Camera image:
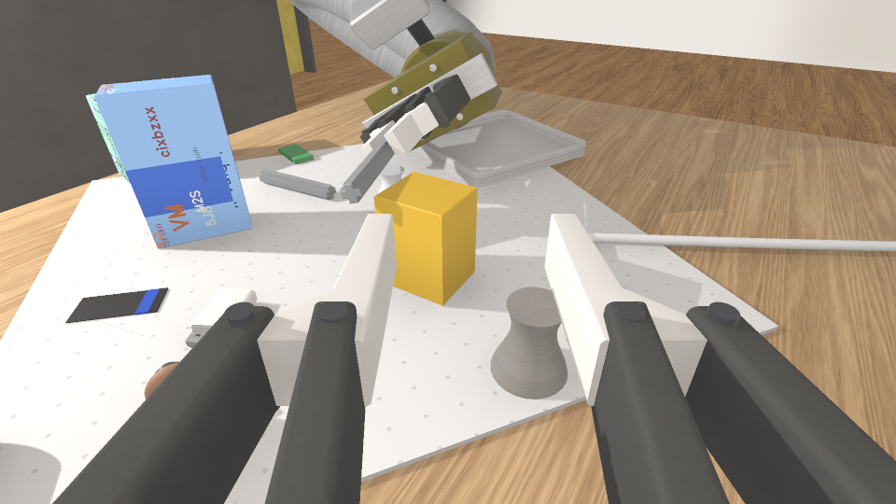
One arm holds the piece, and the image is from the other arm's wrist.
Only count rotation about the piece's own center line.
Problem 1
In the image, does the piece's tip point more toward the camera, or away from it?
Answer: toward
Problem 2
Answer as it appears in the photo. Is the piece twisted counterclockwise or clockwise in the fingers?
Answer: clockwise
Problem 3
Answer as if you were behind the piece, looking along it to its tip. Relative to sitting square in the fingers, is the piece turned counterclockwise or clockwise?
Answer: counterclockwise
